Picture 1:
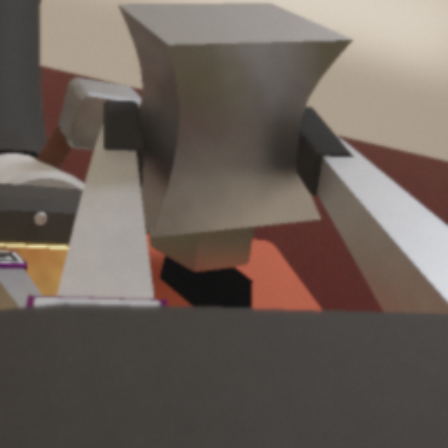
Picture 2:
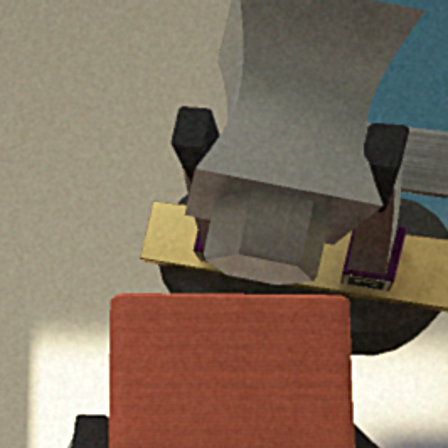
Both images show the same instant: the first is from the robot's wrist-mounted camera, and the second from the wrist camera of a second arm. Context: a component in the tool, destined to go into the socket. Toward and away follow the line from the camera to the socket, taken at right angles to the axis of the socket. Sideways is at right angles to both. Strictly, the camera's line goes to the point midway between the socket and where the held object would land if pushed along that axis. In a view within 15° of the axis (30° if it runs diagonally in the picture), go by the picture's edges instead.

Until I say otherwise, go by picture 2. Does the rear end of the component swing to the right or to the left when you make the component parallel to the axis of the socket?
left
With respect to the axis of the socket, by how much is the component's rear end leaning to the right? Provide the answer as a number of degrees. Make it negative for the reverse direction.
+13
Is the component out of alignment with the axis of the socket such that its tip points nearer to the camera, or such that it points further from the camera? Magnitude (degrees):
5° further
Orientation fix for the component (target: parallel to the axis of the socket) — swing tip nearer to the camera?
yes
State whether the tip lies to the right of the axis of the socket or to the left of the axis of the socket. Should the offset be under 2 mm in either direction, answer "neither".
right
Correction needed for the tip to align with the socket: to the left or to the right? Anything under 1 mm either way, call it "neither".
left
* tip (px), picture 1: [201, 241]
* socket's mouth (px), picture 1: [207, 279]
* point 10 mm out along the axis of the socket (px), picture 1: [221, 248]
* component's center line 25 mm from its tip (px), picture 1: [212, 150]
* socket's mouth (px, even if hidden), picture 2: [237, 315]
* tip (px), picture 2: [259, 270]
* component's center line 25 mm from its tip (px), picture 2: [281, 168]
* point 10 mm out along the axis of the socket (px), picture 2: [236, 274]
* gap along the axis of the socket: 10.5 mm
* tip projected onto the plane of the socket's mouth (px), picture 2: [259, 313]
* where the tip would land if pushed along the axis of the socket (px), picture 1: [187, 274]
